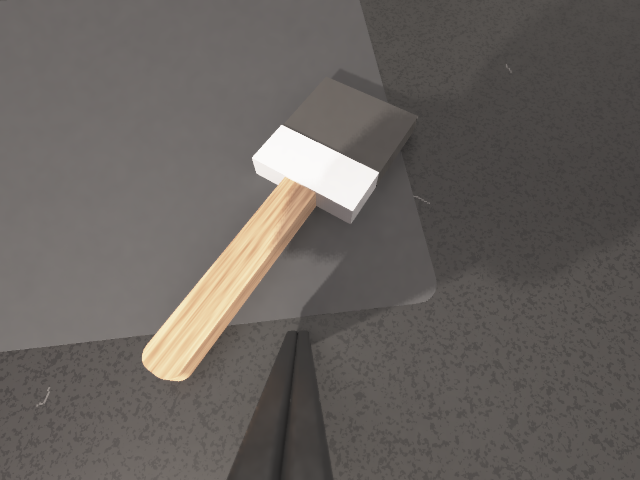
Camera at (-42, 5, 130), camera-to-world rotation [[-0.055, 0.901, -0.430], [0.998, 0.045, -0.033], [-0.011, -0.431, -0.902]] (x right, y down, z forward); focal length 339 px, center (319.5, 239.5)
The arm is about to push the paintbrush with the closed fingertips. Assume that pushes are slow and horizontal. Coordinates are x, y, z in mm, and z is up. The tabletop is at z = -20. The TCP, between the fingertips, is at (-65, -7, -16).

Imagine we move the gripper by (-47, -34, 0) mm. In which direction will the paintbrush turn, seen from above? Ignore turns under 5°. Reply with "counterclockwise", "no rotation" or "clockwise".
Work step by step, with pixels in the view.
The push goes from (298, 339) to (236, 234).
In the view, it goes mostly up.
The center of mass is at (306, 183).
The push's line passes left of the center of mass.
Pushing up, left of the center of mass, turns it clockwise.
Answer: clockwise
